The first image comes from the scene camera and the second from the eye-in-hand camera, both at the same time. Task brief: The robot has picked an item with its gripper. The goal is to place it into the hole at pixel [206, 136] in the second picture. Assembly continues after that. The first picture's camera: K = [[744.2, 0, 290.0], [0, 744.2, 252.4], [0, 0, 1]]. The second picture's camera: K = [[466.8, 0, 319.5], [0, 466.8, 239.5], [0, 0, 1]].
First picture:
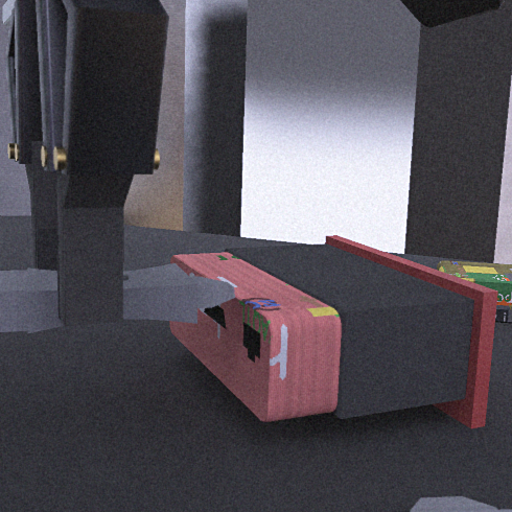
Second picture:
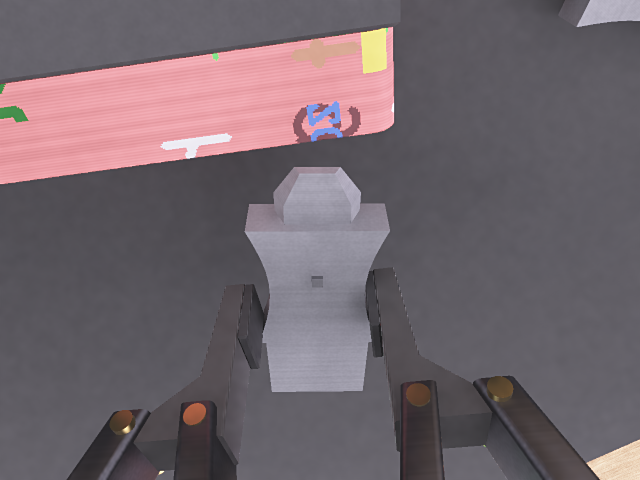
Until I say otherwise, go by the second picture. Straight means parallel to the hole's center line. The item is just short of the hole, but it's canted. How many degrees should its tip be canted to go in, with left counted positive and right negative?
+6.8°
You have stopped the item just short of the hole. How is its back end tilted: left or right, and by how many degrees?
Left, 6.8°
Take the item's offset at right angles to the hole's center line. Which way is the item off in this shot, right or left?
It's off to the right.
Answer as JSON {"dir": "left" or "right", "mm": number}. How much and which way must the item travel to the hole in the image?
{"dir": "left", "mm": 21}
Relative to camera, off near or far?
Near
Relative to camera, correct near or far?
Far
